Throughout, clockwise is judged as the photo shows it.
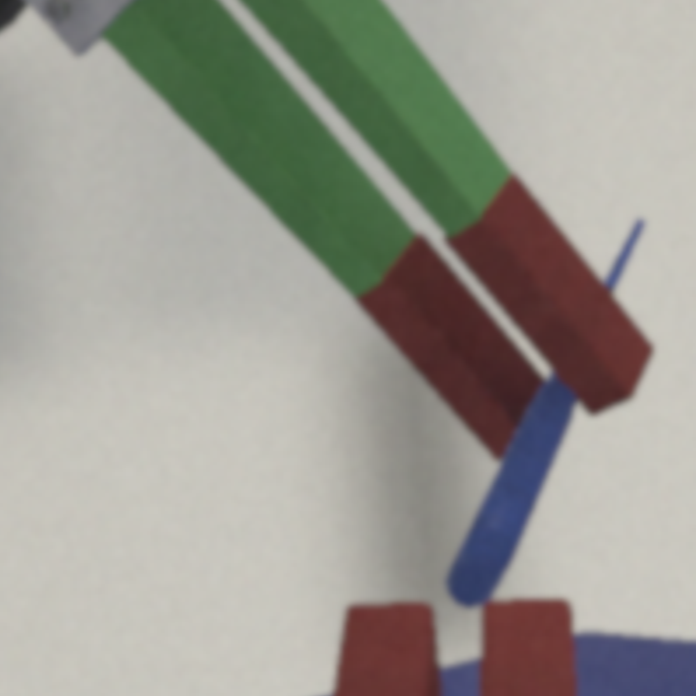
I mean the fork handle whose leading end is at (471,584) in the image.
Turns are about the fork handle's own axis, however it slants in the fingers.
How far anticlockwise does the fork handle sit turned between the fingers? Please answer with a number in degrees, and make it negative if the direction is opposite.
28.5
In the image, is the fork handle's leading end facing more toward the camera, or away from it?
Toward
